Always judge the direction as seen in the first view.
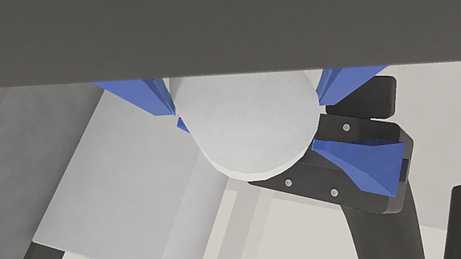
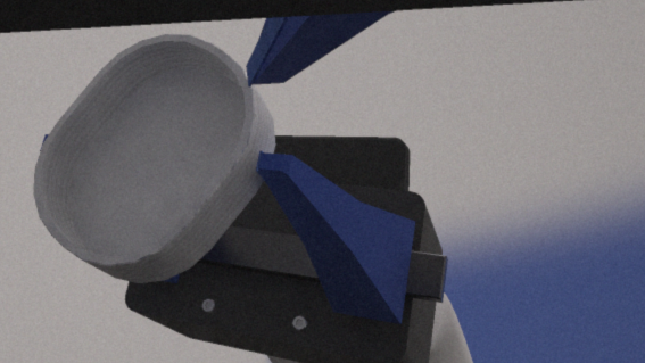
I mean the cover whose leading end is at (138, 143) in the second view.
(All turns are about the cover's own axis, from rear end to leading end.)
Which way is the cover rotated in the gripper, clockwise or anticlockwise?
Anticlockwise

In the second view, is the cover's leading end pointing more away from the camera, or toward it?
Toward

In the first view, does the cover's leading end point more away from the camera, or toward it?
Away

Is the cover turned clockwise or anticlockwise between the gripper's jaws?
Anticlockwise
